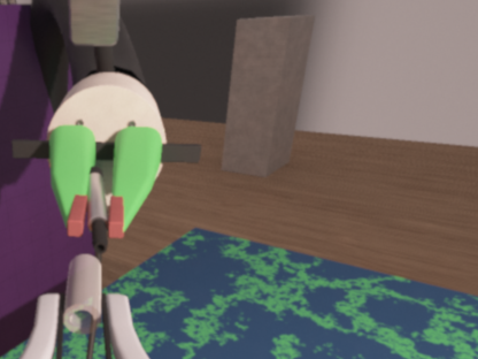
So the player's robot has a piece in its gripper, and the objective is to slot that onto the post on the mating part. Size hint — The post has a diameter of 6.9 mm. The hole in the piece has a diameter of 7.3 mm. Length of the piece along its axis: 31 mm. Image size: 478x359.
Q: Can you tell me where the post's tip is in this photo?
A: (100, 248)
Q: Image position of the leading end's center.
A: (85, 267)
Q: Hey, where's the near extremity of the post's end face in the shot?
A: (100, 242)
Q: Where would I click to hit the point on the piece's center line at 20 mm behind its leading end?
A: (83, 298)
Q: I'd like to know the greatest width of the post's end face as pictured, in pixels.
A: 13
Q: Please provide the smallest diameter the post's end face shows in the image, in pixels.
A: 11
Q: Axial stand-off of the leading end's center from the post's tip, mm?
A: 22 mm
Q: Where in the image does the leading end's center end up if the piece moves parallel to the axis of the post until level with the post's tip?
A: (84, 240)
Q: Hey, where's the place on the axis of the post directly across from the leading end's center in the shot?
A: (103, 275)
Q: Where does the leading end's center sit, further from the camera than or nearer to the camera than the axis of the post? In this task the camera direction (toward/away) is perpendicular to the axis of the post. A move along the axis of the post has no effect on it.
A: nearer
